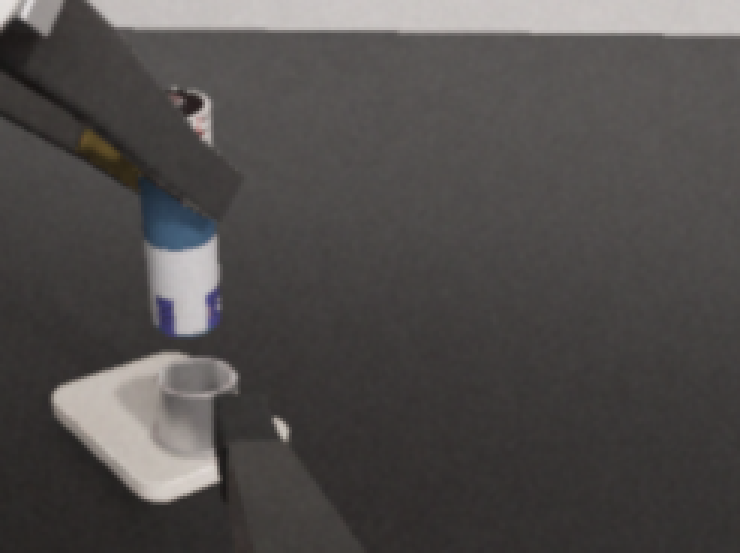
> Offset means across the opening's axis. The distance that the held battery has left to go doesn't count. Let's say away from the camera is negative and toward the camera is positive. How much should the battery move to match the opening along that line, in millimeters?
+3.9 mm

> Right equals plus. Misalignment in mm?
-2.4 mm

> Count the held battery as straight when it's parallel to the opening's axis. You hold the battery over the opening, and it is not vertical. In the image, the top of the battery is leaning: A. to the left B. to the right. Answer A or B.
A

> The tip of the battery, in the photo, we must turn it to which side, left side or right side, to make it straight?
left

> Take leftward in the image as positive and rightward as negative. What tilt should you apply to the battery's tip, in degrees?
2.5°

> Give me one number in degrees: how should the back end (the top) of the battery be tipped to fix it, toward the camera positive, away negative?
-11.0°
